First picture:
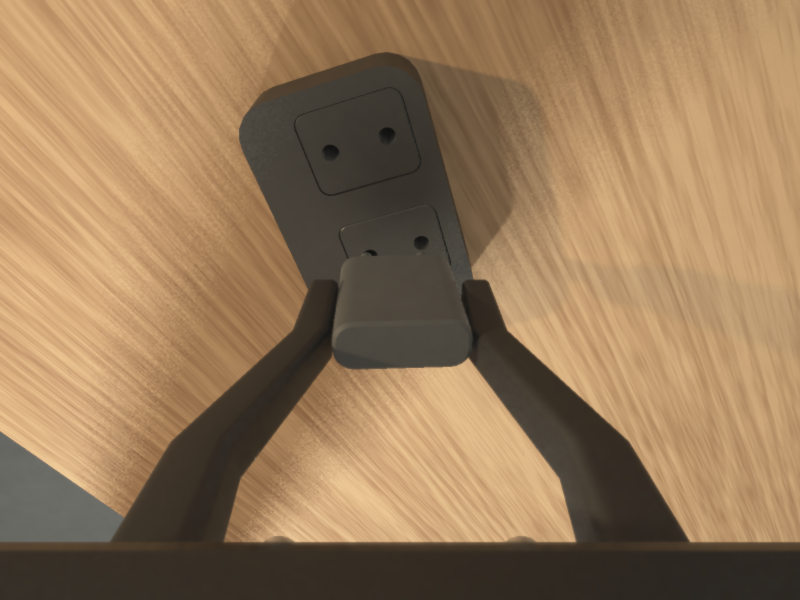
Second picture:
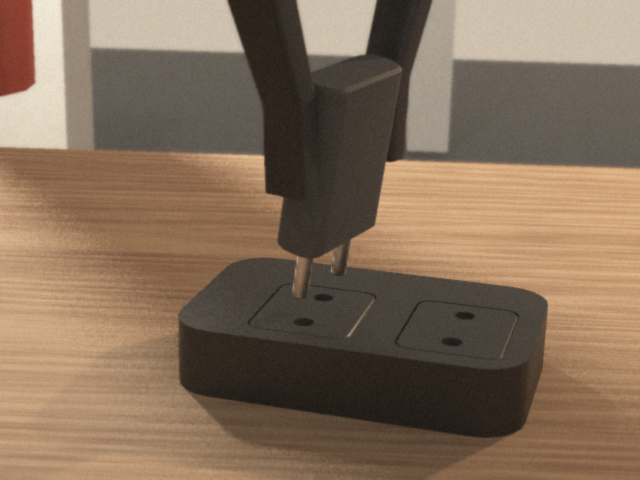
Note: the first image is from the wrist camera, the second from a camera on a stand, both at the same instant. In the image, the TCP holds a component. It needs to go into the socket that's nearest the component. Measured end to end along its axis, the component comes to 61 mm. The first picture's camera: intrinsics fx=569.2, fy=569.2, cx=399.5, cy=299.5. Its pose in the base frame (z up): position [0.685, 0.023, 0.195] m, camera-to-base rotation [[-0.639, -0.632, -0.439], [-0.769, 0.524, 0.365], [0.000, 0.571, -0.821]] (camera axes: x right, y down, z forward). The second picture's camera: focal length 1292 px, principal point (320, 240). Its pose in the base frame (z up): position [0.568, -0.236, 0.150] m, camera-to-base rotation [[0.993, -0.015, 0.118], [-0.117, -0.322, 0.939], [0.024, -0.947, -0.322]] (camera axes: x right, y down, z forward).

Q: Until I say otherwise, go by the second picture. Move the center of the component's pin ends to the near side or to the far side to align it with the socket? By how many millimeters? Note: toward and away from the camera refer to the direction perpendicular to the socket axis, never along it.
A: 0.3 mm to the far side
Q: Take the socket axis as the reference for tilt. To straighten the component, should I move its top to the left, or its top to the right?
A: Top to the left
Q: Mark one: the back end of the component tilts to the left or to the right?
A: right
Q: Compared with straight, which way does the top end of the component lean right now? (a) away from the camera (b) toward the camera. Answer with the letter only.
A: b
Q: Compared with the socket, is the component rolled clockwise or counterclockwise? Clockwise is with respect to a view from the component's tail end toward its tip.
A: clockwise
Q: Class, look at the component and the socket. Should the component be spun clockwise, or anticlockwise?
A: anticlockwise
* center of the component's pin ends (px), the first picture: (394, 257)
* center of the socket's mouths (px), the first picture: (395, 249)
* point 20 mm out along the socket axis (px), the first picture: (395, 280)
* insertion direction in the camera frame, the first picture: [0.00, -0.57, 0.82]
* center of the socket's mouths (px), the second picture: (313, 309)
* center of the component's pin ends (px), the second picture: (319, 284)
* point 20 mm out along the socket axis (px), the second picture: (315, 240)
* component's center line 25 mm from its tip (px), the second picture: (332, 201)
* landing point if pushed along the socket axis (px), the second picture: (318, 310)
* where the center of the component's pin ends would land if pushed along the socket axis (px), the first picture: (394, 246)
